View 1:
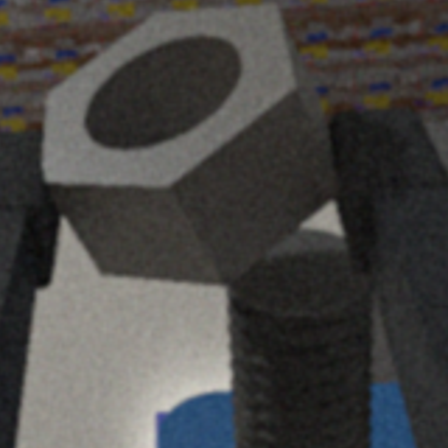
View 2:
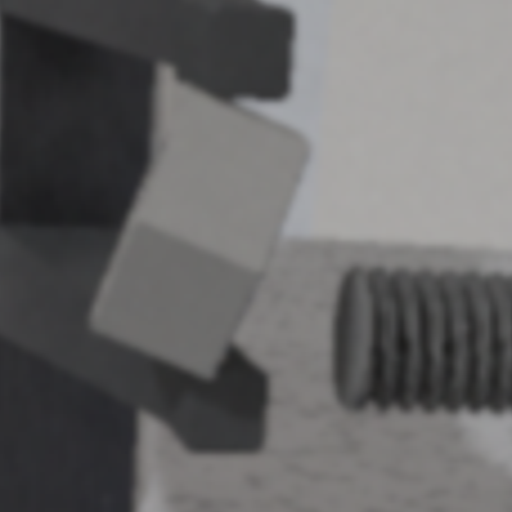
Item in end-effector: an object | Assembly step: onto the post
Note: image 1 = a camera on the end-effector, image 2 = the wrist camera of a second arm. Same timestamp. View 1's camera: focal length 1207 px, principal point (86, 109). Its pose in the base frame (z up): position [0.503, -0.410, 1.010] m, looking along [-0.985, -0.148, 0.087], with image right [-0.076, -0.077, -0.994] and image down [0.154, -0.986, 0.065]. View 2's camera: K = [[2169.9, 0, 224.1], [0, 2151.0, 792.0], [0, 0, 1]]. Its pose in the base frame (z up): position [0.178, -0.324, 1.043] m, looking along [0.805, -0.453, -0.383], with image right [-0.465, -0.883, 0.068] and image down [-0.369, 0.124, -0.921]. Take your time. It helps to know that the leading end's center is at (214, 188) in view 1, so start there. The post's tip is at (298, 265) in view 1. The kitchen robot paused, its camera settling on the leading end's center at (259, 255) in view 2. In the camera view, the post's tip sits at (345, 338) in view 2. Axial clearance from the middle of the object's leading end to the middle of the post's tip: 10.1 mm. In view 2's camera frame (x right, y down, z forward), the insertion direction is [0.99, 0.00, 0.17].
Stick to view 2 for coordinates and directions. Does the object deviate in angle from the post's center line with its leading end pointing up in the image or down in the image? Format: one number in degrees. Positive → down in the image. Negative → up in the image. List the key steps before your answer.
Leading end at (259, 255)
10 mm back along its center line: (171, 216)
If it were straight, that would be at (164, 251)
The difference has a component of 34.9 px up in the image
At about 9.83 px/mm, that's 34.9 / 9.83 = 3.6 mm
Its tail end leans asin(3.6 / 10) = 21° that way, so its leading end points down in the image
Final answer: 21

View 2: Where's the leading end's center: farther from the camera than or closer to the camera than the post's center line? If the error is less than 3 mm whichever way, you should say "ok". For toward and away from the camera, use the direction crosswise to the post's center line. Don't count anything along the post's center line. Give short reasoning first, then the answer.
View 2: leading end at (259, 255), post at (345, 338)
View 1: leading end at (214, 188), post at (298, 265)
Let g be the gap along the axis, d the offset away from view 2's camera, and s the offset downward in view 2
s ≈ -8.3 mm
In view 2 it looks 9.5 mm out along the axis: 0.98 g + 0.22 d = 9.5
In view 1 it looks 7.8 mm out along the axis: 0.82 g - 0.56 d + 0.15 s = 7.8
Solving: g = 10.0 mm, d = -1.5 mm
Final answer: ok

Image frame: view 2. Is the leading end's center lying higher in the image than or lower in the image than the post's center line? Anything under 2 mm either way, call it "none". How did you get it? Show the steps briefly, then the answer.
Leading end at (259, 255), post at (345, 338)
Gap along the axis ≈ 10.1 mm
Pushed straight on, it lands at (353, 259)
Its miss has a component of 79.3 px up in the image
Scale that way ≈ 9.56 px/mm
Offset = 79.3 / 9.56 = 8.3 mm
Final answer: higher

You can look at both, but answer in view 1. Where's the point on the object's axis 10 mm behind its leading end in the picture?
(176, 117)

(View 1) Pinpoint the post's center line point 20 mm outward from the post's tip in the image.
(294, 98)

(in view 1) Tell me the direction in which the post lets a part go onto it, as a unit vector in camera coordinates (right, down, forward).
[0.10, 0.88, 0.46]

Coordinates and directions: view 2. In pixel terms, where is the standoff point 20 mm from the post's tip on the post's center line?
(161, 331)

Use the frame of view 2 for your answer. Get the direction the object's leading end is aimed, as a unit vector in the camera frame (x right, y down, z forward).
[0.92, 0.37, 0.16]

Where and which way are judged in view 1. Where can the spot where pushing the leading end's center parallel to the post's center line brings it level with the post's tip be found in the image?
(219, 269)

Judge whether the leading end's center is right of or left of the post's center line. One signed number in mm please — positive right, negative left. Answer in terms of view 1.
-8.4
